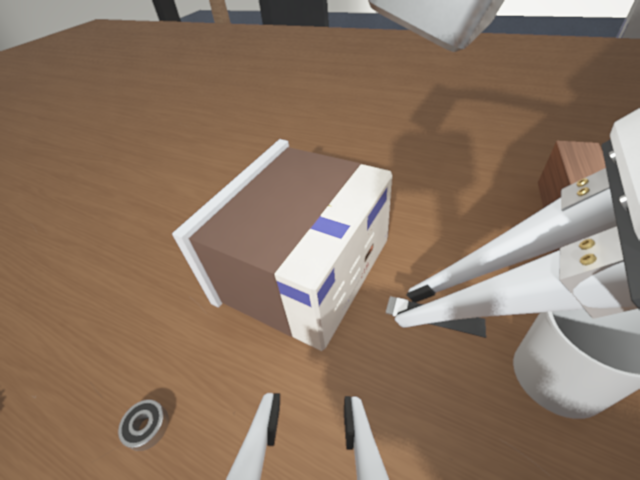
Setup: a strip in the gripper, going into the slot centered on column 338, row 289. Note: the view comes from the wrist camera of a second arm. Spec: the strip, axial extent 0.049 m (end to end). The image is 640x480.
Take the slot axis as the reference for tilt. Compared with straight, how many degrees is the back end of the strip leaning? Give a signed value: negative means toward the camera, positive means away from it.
+5°
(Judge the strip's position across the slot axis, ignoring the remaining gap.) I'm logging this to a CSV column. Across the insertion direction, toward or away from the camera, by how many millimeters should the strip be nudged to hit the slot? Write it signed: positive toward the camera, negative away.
4
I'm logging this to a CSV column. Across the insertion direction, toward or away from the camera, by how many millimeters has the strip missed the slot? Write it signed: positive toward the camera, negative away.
-4
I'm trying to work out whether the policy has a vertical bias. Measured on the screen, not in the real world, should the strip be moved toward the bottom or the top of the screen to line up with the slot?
Bottom
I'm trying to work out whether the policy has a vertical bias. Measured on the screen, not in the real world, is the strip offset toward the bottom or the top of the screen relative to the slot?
Top
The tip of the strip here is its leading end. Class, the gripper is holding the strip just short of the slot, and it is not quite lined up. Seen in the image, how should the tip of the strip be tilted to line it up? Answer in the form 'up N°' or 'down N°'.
up 8°
